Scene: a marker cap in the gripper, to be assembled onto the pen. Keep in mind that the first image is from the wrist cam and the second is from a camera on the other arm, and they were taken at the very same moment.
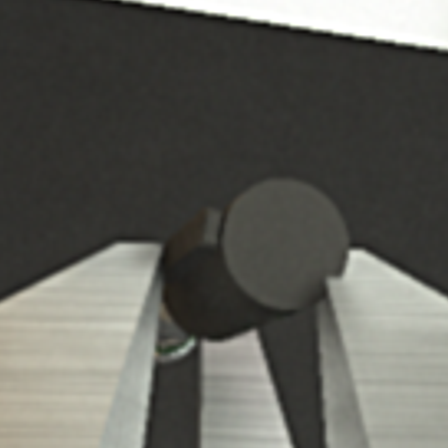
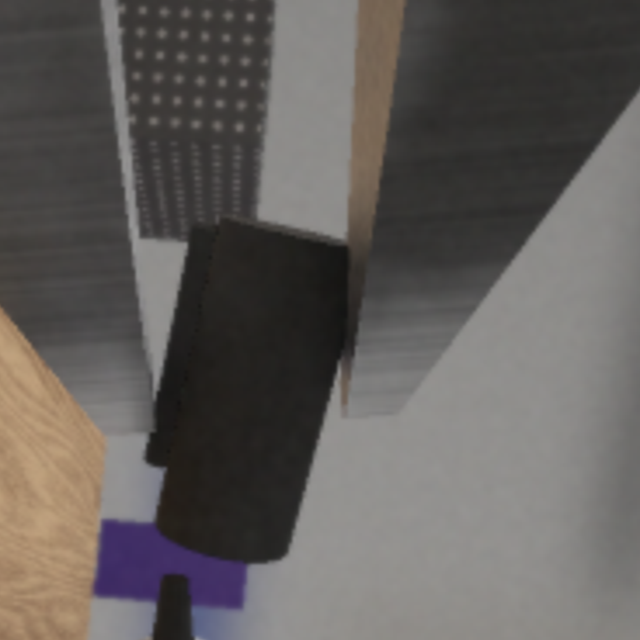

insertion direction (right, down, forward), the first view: [-0.12, 0.20, 0.97]
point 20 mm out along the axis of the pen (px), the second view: (181, 397)
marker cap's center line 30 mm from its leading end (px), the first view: (281, 246)
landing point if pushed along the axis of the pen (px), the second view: (218, 585)
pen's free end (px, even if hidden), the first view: (176, 279)

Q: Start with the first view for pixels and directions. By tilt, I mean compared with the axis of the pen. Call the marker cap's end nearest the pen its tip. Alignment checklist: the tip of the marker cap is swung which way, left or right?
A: left

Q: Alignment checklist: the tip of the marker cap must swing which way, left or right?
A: right
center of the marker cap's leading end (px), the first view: (212, 289)

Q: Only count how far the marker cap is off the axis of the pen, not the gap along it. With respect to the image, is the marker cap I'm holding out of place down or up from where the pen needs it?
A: down

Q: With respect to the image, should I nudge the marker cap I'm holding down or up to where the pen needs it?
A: up
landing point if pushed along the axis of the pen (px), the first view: (209, 295)
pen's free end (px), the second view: (175, 577)
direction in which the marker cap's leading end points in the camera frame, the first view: [-0.29, 0.18, 0.94]
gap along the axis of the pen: 5 mm
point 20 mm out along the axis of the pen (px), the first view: (185, 249)
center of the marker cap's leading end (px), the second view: (220, 538)
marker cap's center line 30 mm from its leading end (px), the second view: (290, 251)
